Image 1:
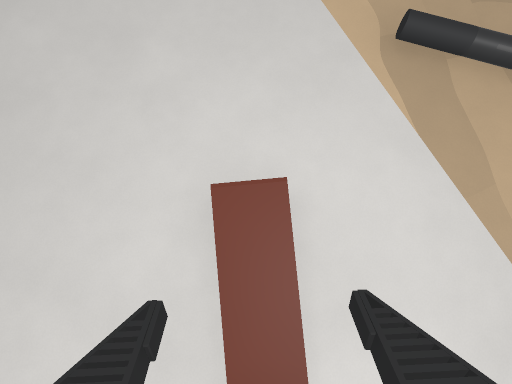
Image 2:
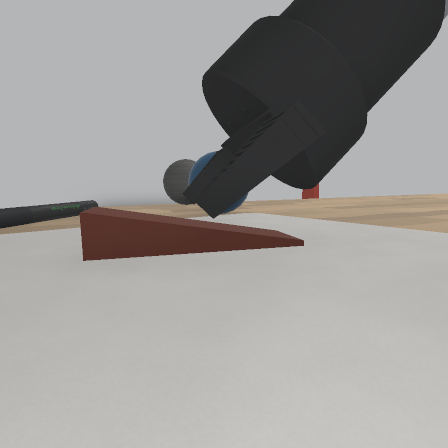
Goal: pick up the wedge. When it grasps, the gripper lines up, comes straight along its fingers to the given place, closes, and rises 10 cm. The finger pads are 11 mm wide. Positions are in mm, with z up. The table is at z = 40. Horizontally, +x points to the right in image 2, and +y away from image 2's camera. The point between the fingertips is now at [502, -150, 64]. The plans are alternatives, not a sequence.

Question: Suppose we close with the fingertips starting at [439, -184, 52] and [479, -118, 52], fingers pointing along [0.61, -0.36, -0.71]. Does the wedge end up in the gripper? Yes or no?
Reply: No

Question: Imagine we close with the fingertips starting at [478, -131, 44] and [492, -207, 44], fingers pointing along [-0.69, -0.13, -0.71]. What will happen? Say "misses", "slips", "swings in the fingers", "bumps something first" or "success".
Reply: bumps something first

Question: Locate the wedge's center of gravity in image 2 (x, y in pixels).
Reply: [171, 233]
